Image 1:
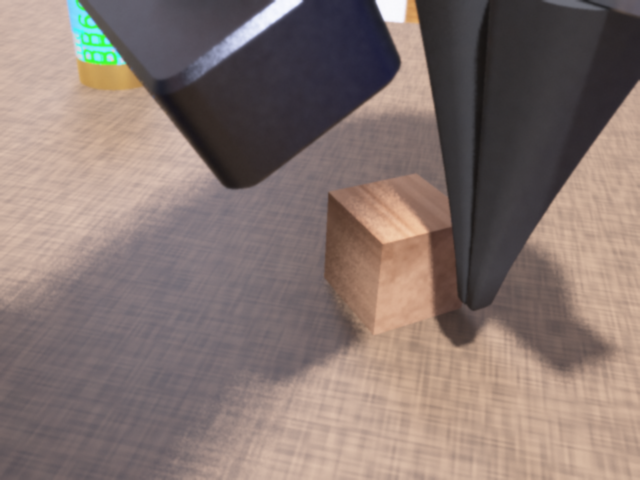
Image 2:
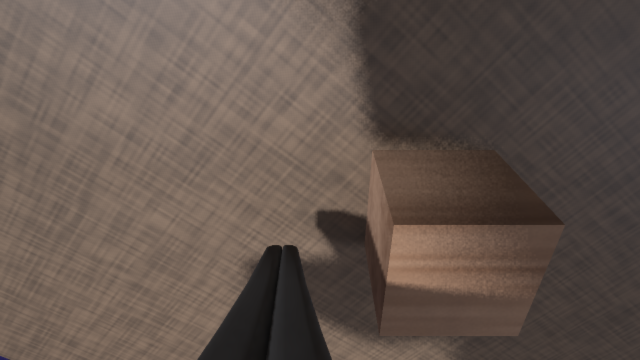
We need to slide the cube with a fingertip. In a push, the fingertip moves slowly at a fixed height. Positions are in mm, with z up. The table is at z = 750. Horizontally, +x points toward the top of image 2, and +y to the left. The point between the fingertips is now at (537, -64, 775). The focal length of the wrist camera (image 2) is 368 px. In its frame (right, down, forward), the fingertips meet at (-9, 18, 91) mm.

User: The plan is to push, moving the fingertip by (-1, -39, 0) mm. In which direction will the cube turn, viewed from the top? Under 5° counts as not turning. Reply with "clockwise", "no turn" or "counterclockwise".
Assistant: no turn

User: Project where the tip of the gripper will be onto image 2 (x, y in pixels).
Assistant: (439, 256)

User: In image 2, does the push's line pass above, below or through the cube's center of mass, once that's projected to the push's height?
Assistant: Through it

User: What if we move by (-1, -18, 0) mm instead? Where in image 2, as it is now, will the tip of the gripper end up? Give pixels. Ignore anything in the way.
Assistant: (356, 255)

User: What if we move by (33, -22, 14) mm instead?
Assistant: (399, 160)

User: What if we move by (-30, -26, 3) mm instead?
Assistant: (380, 343)
